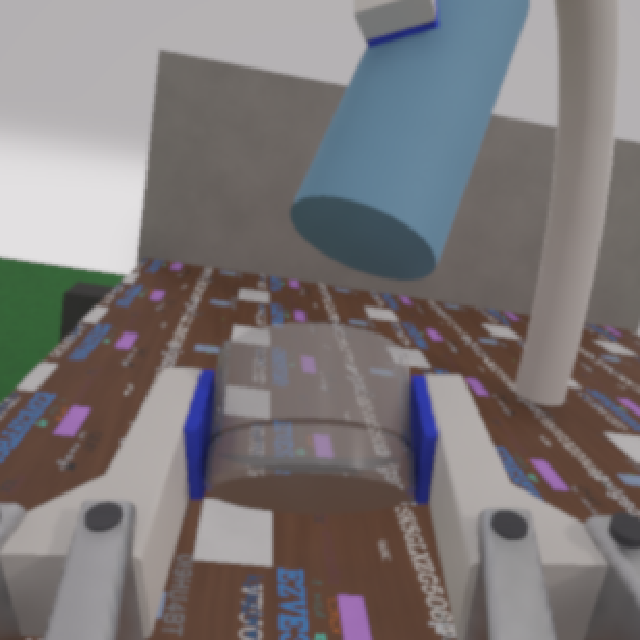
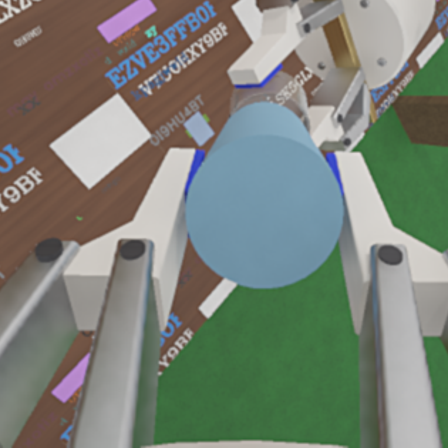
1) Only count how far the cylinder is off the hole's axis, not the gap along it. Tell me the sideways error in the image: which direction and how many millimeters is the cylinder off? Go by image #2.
Left, 1.6 mm
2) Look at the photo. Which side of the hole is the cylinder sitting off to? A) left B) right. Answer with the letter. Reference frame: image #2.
A
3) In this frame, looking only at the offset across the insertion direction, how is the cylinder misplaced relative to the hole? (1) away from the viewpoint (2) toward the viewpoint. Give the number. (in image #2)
2
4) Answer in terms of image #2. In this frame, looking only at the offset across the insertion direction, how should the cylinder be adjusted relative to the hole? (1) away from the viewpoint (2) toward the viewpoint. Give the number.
1
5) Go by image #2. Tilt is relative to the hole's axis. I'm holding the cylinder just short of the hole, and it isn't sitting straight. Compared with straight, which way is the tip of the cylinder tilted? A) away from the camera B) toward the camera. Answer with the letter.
A
